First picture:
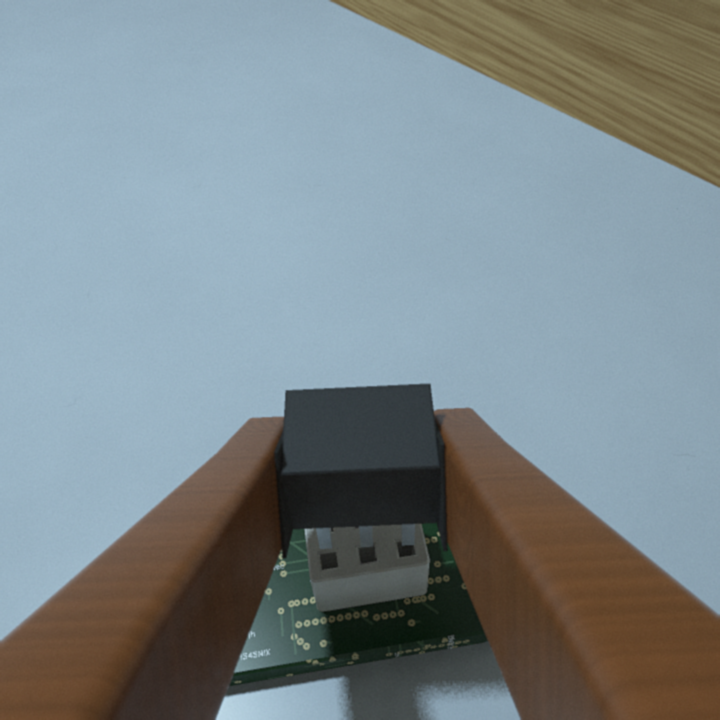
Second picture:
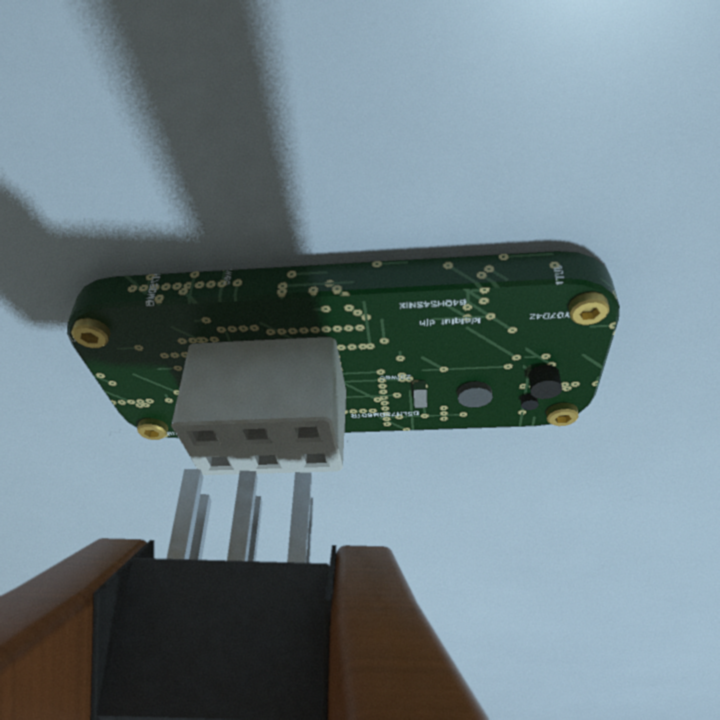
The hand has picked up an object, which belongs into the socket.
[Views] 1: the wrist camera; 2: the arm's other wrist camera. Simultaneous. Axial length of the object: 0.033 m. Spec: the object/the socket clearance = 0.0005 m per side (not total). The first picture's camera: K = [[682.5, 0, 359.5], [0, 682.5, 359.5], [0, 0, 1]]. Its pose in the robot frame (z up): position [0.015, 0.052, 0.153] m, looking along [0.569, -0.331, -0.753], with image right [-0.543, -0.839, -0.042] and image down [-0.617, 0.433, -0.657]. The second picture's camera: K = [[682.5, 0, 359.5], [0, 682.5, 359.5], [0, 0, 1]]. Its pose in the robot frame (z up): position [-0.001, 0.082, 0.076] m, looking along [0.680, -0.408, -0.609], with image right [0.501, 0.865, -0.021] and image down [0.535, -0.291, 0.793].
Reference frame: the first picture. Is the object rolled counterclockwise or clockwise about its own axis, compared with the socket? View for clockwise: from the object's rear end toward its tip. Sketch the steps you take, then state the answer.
Across its tip, its midline runs from [320, 524] to [412, 520]
Matched to the socket, that would run from [320, 529] to [411, 515]
So it's rolled about 7° clockwise
Answer: clockwise
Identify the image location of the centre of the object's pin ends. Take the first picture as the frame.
[366, 522]
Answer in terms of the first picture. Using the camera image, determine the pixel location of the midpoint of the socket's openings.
[364, 535]
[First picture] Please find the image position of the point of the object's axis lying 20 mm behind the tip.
[362, 468]
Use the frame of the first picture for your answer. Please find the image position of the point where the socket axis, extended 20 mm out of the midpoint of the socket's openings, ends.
[360, 486]
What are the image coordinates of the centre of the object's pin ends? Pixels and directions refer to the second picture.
[251, 487]
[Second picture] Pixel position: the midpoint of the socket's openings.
[260, 449]
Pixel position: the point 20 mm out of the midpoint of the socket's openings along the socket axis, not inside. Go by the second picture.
[245, 574]
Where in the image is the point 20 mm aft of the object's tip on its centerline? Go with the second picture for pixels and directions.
[233, 623]
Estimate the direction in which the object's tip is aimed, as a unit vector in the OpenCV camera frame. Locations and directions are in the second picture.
[0.02, -0.79, 0.61]
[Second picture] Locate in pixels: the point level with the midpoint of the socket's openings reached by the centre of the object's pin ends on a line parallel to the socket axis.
[256, 447]
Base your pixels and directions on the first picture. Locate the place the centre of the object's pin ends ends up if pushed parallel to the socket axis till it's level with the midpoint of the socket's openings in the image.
[367, 538]
